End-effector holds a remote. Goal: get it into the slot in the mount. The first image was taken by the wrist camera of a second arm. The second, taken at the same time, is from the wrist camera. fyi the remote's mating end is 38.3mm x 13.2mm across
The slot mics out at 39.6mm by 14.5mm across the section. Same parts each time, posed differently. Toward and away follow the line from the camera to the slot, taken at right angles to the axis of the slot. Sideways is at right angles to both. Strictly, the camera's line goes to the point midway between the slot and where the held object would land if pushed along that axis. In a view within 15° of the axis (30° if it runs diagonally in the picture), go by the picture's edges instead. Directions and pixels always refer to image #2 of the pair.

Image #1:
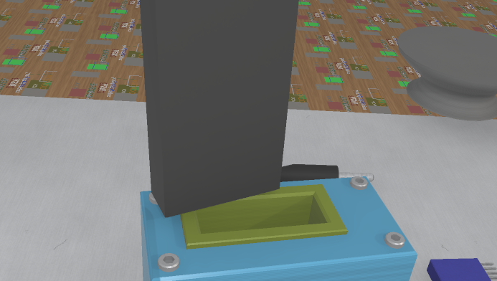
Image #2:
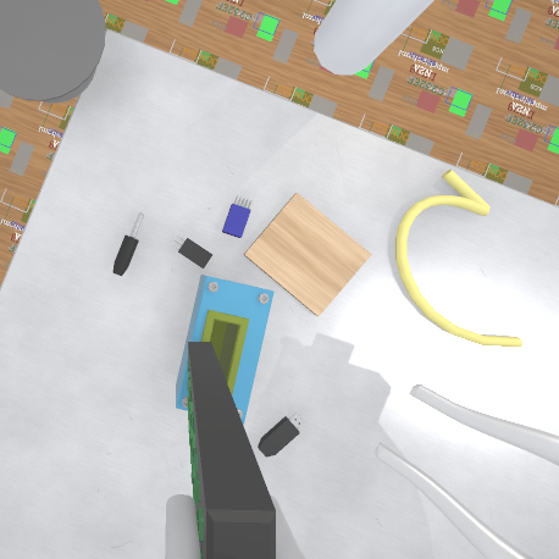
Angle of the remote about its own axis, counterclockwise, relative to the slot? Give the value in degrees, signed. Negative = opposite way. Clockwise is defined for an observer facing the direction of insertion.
13

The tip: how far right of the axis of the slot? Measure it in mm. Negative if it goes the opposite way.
-14.1

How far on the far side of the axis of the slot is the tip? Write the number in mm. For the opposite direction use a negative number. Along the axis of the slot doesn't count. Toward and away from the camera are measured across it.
6.1

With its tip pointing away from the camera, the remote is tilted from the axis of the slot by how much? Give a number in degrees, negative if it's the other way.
-2
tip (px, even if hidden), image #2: (199, 374)
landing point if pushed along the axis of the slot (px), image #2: (199, 374)

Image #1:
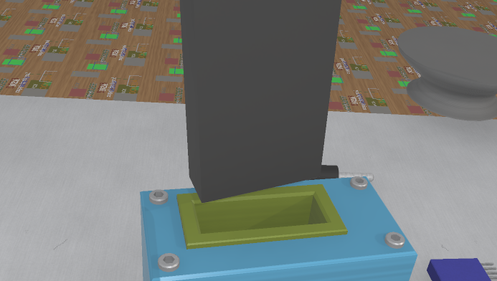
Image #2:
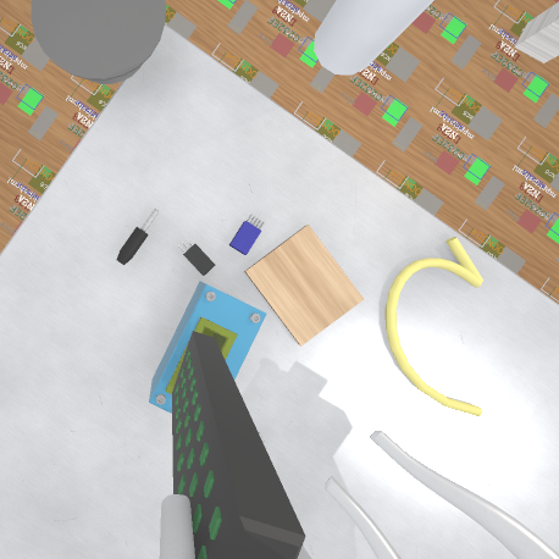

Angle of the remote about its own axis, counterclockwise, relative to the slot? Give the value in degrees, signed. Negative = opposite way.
8

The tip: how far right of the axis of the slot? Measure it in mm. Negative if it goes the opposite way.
-5.0

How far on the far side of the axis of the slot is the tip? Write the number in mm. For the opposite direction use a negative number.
-2.8

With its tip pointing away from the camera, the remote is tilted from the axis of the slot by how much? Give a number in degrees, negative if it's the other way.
-4
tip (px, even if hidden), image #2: (193, 364)
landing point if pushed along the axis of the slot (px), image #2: (192, 361)

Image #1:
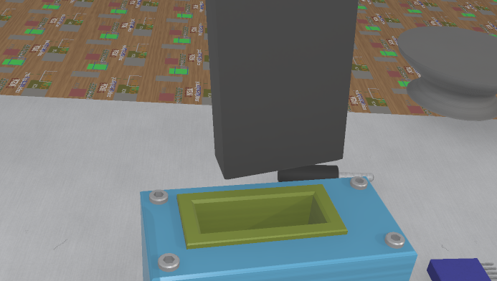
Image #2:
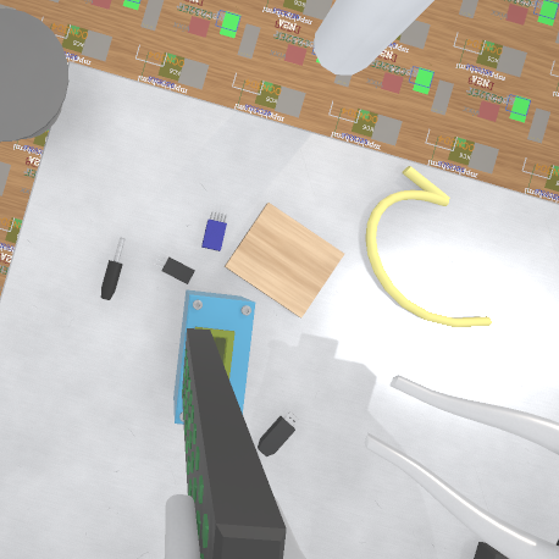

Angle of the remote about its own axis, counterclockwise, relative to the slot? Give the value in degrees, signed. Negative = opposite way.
3

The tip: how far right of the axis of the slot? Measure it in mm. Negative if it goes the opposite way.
-6.5

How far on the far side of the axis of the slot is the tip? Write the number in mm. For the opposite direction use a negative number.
-11.3

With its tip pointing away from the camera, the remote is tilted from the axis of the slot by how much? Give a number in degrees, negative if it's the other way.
-5
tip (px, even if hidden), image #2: (195, 360)
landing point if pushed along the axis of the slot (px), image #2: (194, 355)

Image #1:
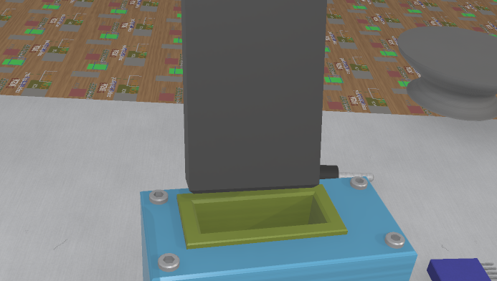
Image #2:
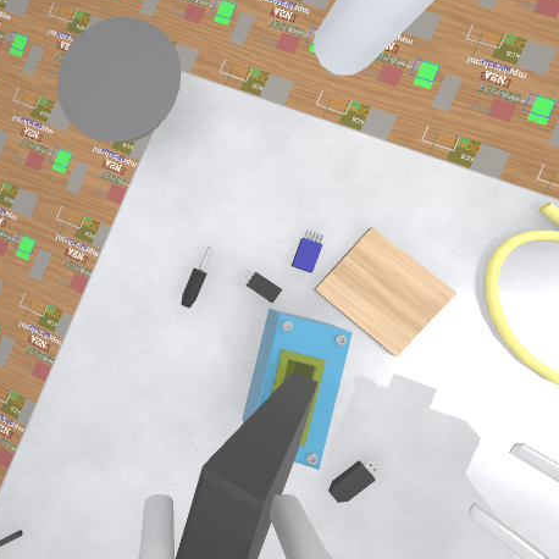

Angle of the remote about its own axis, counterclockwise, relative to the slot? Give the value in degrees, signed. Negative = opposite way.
-3

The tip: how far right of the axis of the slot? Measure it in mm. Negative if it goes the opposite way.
-2.9

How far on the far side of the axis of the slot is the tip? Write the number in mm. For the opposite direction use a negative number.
2.5

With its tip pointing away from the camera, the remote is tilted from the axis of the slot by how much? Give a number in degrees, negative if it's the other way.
14
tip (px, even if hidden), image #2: (295, 410)
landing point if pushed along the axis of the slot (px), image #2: (291, 404)

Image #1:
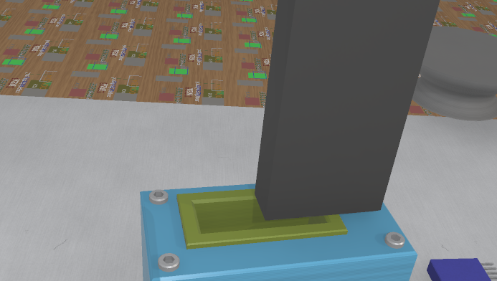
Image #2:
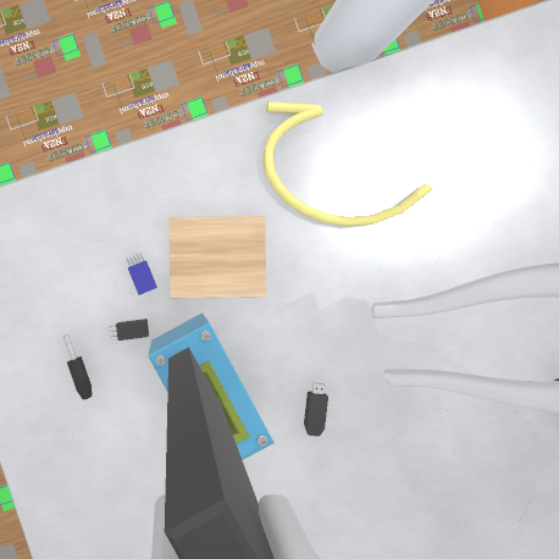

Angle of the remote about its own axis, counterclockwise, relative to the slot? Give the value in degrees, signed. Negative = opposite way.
1

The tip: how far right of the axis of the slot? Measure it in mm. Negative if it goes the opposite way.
-4.7

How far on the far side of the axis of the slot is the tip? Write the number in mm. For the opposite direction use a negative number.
-18.0

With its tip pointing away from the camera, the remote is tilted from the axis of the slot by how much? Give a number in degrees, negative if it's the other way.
1
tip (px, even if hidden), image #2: (194, 381)
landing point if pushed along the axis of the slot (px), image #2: (194, 381)
